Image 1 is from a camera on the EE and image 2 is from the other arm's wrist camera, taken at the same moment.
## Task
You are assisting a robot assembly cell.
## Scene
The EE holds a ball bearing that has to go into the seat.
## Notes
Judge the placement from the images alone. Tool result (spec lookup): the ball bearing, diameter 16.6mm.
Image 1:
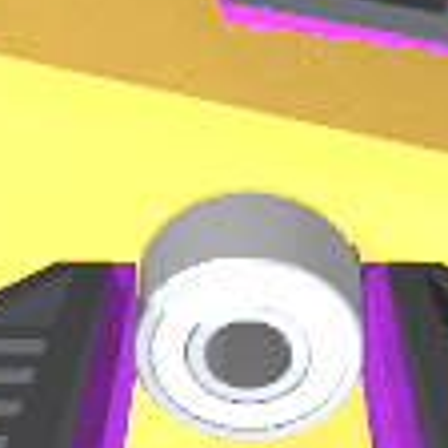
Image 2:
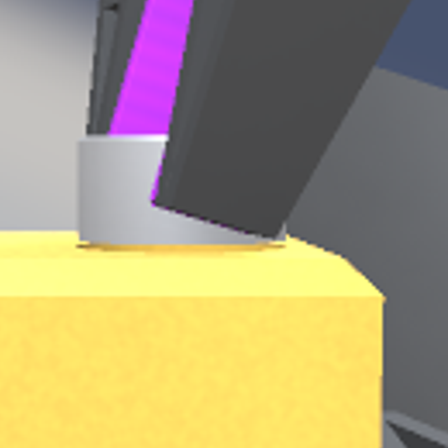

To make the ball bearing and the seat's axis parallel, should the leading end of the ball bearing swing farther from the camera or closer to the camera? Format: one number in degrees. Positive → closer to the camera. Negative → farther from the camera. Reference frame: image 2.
0
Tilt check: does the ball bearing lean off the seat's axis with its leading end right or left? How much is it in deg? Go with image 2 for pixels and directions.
0°
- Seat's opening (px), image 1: (250, 280)
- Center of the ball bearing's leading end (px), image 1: (249, 284)
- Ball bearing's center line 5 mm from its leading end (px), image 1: (248, 327)
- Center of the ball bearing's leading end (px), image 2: (181, 239)
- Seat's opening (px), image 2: (180, 246)
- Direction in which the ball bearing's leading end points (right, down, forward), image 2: [0.00, 0.99, 0.12]
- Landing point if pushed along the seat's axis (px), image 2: (181, 246)
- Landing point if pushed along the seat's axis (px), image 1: (250, 280)
